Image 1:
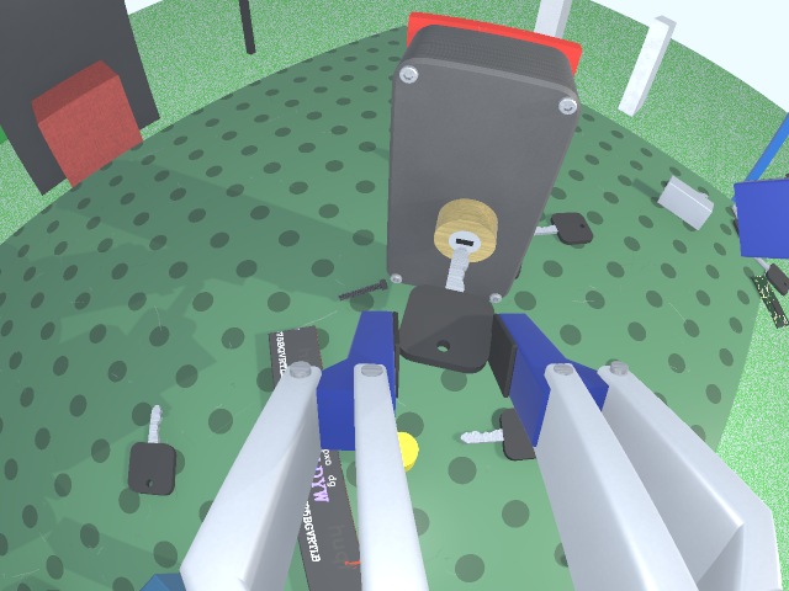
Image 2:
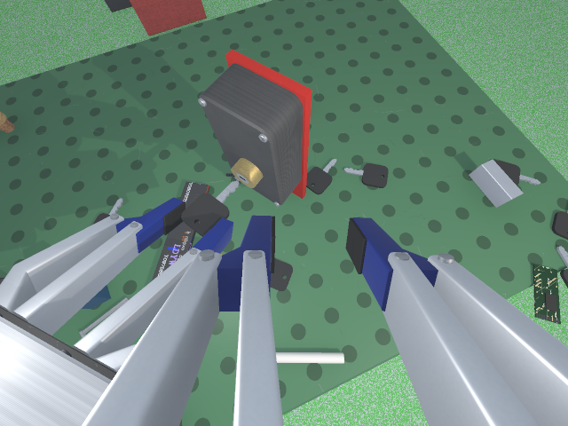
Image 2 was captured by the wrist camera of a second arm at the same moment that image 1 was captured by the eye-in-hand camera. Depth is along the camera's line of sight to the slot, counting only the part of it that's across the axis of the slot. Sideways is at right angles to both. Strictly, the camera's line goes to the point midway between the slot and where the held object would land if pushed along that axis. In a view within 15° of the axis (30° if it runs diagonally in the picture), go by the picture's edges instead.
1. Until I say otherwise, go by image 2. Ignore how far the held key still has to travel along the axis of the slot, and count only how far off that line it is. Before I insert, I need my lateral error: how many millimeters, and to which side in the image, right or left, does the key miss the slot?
0.9 mm, left

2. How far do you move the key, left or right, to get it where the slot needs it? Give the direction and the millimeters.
0.9 mm right

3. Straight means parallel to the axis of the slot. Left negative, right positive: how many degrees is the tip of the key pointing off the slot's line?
4°

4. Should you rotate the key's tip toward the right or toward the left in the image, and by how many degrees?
Toward the left, 4°

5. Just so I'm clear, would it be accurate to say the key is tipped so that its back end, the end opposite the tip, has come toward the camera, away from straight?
Yes
